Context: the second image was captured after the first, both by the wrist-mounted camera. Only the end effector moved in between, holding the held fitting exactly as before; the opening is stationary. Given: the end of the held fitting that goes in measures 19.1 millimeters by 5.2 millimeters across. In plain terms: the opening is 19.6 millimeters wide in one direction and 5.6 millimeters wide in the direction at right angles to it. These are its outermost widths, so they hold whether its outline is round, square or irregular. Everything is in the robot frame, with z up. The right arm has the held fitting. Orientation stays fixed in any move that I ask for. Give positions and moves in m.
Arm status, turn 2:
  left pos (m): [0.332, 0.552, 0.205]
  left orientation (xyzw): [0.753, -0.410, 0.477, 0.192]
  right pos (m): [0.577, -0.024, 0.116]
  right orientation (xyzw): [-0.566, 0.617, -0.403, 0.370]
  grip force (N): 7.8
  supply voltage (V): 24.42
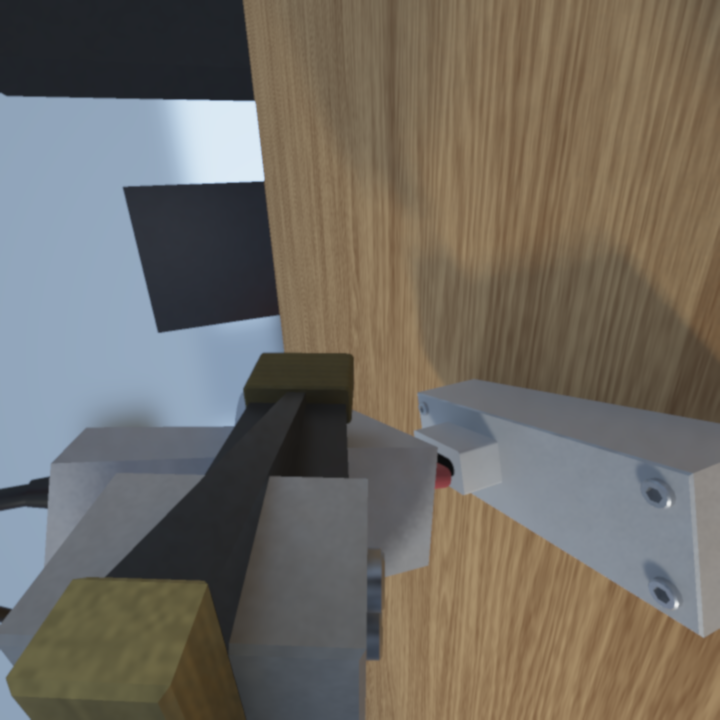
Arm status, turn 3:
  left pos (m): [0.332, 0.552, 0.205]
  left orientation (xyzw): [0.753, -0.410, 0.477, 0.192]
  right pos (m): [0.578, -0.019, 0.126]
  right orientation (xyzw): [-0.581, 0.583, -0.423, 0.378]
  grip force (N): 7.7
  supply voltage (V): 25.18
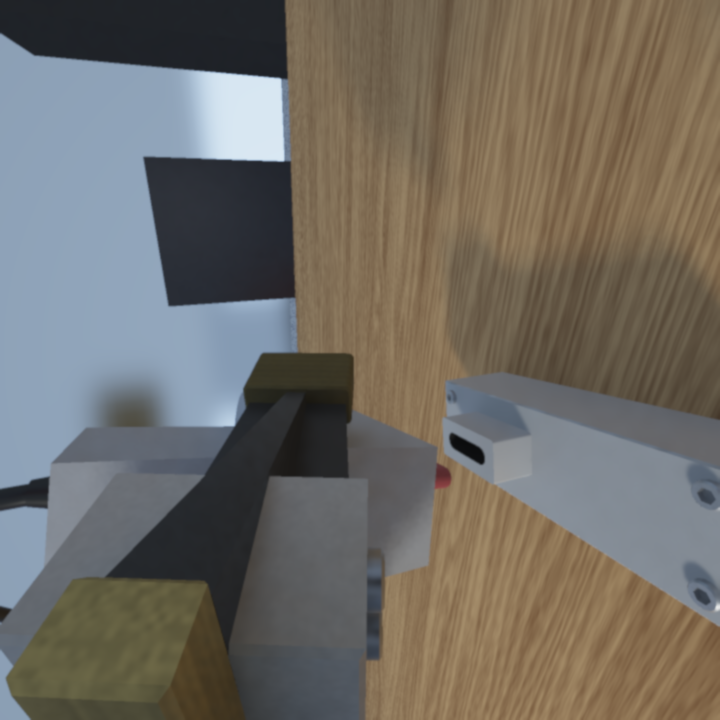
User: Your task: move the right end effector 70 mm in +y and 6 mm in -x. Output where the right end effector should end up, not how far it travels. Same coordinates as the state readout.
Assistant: [0.572, 0.051, 0.126]
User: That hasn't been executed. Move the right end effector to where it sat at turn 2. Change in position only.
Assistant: [-0.001, -0.005, -0.010]
